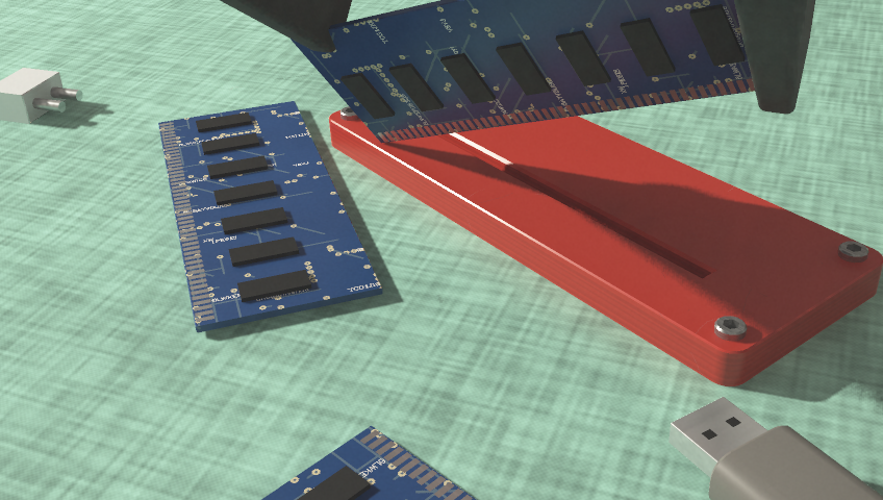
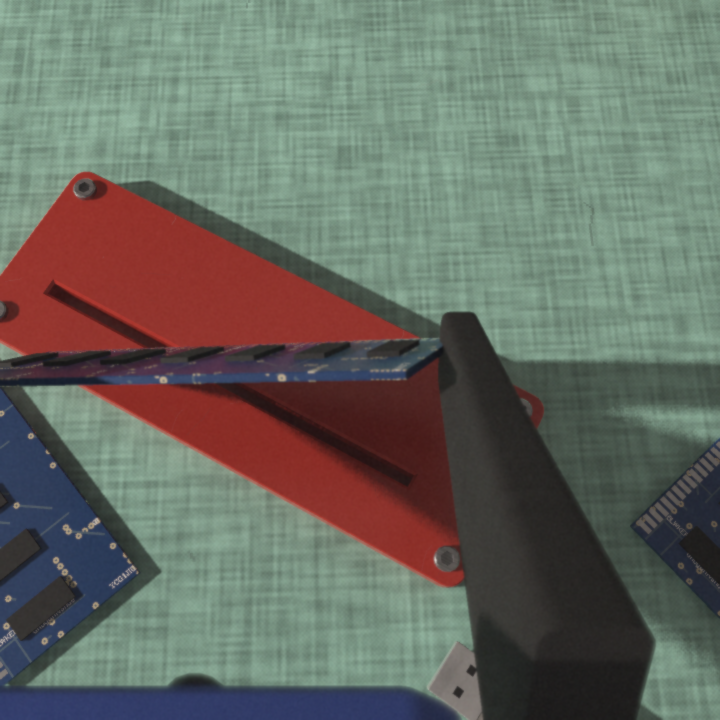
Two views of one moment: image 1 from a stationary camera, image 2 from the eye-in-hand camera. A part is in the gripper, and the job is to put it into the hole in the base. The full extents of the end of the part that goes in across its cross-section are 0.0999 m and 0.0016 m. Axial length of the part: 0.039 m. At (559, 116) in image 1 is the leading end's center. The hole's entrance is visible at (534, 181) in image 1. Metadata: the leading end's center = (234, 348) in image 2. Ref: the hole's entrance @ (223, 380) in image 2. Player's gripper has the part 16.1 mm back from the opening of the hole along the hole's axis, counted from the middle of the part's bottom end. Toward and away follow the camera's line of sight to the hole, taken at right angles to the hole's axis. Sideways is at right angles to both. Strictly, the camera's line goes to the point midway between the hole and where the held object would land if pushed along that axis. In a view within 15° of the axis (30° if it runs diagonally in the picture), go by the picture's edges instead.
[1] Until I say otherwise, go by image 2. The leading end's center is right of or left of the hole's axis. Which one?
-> Right
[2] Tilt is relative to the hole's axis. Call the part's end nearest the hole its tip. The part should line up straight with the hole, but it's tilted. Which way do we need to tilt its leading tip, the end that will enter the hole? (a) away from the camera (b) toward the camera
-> b
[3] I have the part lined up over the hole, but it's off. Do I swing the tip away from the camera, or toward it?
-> Toward the camera.
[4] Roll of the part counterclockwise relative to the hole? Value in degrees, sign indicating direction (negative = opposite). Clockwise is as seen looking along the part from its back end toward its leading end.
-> 28.5
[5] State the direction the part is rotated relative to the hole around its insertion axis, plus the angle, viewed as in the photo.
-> counterclockwise, 28.5°
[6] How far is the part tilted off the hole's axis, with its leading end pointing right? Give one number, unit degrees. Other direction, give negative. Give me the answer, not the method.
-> 29.3
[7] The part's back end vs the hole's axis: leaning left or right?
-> Left
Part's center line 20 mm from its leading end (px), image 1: (520, 56)
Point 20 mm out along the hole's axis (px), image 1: (535, 101)
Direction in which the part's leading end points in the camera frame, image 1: [0.49, 0.54, 0.68]
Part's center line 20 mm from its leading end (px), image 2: (187, 363)
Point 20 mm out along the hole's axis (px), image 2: (208, 353)
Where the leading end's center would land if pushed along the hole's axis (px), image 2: (244, 369)
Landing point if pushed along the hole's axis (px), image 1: (557, 179)
